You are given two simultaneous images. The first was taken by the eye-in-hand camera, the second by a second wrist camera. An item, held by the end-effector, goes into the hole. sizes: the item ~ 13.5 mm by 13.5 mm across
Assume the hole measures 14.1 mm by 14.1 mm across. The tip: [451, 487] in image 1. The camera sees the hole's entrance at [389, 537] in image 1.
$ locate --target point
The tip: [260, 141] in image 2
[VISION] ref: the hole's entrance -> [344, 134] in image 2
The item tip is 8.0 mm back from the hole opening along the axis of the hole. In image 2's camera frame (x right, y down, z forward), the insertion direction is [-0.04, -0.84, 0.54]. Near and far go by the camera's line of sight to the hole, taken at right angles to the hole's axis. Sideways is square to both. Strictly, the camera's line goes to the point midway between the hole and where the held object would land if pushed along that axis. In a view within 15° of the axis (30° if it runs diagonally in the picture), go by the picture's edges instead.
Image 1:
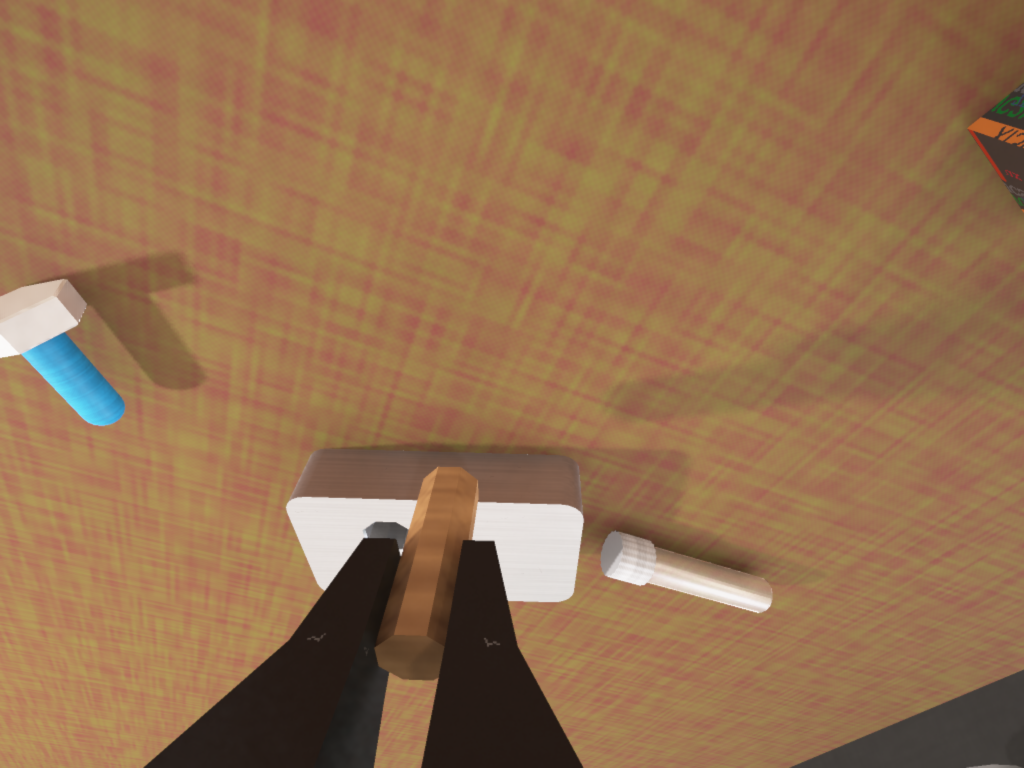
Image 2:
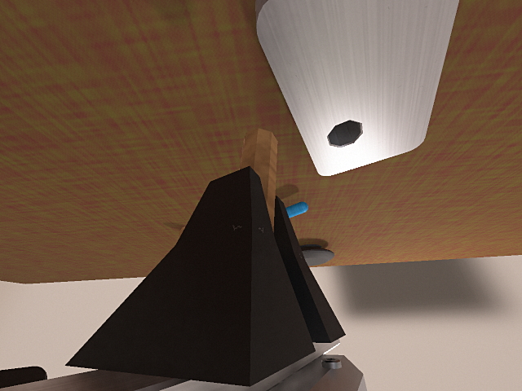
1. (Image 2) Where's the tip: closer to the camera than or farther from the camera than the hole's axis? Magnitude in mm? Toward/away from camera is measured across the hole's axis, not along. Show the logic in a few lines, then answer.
Image 2: tip at [260, 141], hole at [344, 134]
Image 1: tip at [451, 487], hole at [389, 537]
Let g be the gap along the axis, d the offset away from image 2's camera, and s the offset to the right in image 2
s ≈ -35.7 mm
In image 2 it looks -12.1 mm out along the axis: 0.72 g + 0.67 d + 0.17 s = -12.1
In image 1 it looks 11.7 mm across the axis (right is positive): -0.99 d + 0.16 s = 11.7
Solving: g = 8.0 mm, d = -17.6 mm
So: Closer, 17.6 mm
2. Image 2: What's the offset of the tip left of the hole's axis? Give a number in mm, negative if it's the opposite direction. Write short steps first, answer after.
Tip at [260, 141], hole at [344, 134]
Gap along the axis ≈ 8.0 mm
Pushed straight in, it lands at [259, 129]
Its miss has a component of 81.9 px left
Scale that way ≈ 2.29 px/mm
Offset = 81.9 / 2.29 = 35.8 mm
So: 35.8
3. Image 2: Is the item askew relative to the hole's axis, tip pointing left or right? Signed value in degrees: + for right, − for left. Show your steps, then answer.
Tip at [260, 141]
10 mm back along its center line: [258, 160]
If it were straight, that would be at [261, 159]
The difference has a component of 3.1 px left
At about 2.46 px/mm, that's 3.1 / 2.46 = 1.3 mm
Its back end leans asin(1.3 / 10) = 7° that way, so its tip points right
So: 7
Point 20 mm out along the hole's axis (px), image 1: [372, 599]
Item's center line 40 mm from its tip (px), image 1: [419, 636]
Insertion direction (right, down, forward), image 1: [0.03, -0.62, 0.79]
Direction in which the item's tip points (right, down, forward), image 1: [0.04, -0.51, 0.86]
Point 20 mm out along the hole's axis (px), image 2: [357, 167]
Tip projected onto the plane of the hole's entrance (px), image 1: [455, 464]
